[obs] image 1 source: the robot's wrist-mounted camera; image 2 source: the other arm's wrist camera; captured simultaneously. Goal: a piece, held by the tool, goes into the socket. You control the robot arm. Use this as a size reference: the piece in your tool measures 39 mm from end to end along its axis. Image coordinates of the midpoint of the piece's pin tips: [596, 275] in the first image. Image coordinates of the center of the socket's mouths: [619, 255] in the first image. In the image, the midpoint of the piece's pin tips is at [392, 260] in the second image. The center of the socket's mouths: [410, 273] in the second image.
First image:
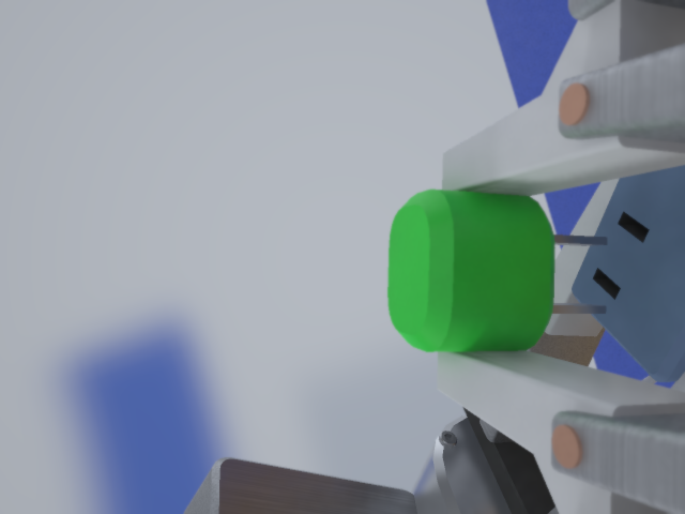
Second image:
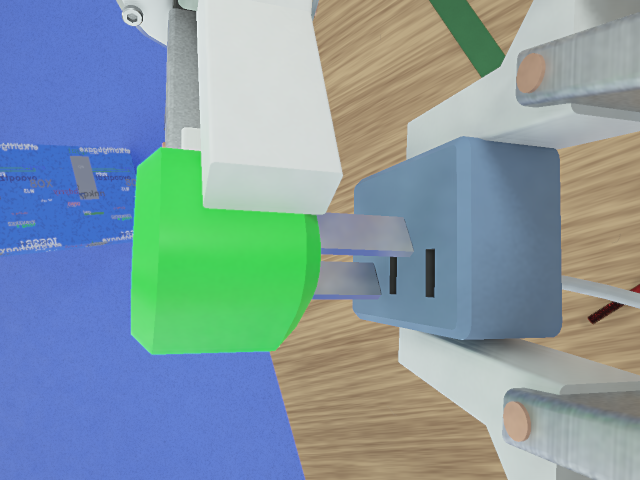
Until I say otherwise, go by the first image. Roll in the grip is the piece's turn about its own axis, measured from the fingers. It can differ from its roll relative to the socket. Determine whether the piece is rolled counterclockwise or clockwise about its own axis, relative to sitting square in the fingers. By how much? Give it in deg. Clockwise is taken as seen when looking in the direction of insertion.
0°

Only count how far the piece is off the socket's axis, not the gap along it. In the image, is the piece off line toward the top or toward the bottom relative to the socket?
Toward the bottom

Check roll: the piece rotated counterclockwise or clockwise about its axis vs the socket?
counterclockwise
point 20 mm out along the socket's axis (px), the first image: [528, 252]
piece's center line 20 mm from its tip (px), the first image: [502, 272]
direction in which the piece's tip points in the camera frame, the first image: [0.96, 0.03, 0.26]
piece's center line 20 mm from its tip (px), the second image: [268, 256]
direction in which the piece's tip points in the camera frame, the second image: [0.95, 0.04, 0.32]
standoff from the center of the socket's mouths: 5.0 mm
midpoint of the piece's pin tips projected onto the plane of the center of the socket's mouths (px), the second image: [420, 261]
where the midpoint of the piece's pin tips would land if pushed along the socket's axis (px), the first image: [618, 275]
